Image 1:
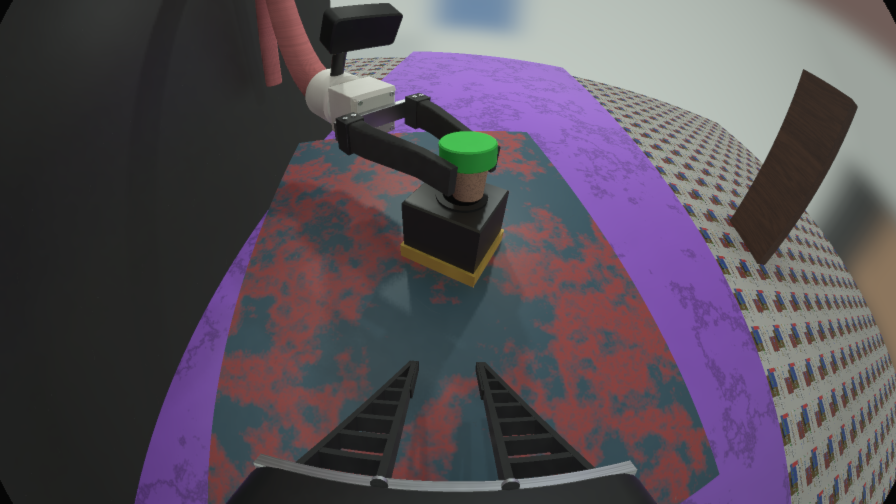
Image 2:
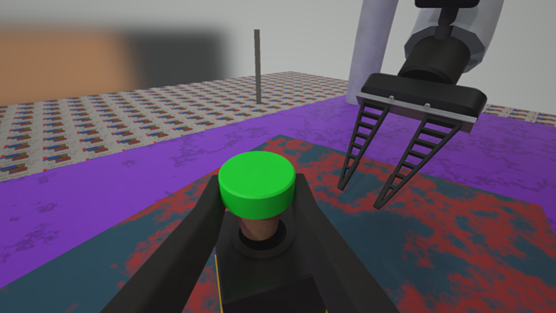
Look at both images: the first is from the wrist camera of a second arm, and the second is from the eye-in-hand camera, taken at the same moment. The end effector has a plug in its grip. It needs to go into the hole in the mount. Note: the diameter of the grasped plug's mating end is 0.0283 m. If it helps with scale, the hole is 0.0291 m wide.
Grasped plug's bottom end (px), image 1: [467, 193]
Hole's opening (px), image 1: [462, 194]
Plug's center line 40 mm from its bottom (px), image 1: [468, 143]
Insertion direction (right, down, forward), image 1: [-0.05, 0.69, 0.72]
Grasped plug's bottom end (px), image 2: [259, 224]
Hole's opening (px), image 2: [262, 230]
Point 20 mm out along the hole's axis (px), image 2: [262, 204]
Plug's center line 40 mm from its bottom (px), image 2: [257, 173]
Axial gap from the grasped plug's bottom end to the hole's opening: 1.3 mm
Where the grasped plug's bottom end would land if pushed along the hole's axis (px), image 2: [259, 226]
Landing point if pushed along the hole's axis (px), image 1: [467, 195]
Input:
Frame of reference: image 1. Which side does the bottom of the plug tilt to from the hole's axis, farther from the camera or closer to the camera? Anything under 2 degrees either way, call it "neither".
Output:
Closer
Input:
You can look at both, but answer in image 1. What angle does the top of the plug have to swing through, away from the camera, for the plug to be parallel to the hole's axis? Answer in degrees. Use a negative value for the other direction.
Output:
-3
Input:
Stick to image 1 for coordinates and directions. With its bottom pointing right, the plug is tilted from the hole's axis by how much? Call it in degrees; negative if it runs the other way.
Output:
5
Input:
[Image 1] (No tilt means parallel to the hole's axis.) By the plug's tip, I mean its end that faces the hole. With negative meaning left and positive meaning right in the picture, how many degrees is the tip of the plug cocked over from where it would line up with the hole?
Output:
5°
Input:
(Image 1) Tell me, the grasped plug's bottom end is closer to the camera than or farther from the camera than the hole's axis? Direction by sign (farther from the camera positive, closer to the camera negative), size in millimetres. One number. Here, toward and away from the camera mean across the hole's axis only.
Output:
-0.5
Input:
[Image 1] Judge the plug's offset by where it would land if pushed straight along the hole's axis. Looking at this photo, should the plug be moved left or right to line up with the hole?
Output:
It should be moved left.
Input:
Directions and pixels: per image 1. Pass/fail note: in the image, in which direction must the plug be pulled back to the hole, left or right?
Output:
Left
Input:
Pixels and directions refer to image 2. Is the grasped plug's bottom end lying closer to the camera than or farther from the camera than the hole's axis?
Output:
Farther
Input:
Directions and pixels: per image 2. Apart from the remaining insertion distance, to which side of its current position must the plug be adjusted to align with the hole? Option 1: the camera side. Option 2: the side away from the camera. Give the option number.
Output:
1
